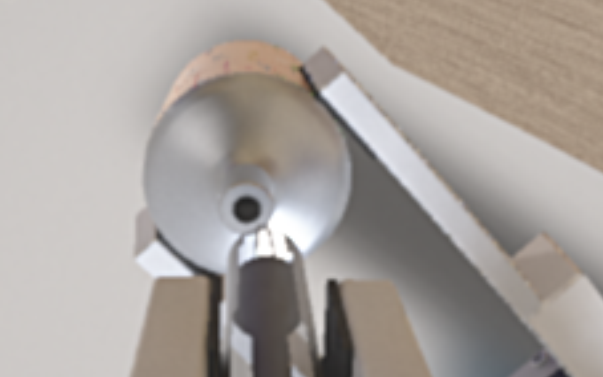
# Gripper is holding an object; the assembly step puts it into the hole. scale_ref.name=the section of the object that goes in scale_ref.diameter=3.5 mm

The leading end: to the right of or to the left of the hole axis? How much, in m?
0.0027 m right

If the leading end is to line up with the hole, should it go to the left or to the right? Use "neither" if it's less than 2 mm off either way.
Left

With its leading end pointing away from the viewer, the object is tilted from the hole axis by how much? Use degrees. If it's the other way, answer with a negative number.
0

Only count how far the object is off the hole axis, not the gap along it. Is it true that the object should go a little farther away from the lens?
No

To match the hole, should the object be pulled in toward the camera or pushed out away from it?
Pulled in
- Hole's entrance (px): [246, 209]
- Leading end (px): [263, 231]
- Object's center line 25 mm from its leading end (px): [266, 285]
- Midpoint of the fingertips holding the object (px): [271, 371]
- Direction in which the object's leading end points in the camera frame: [-0.01, -0.34, 0.94]
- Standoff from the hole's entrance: 0.0080 m
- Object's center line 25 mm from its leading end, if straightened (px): [266, 285]
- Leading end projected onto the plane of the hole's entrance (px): [262, 217]
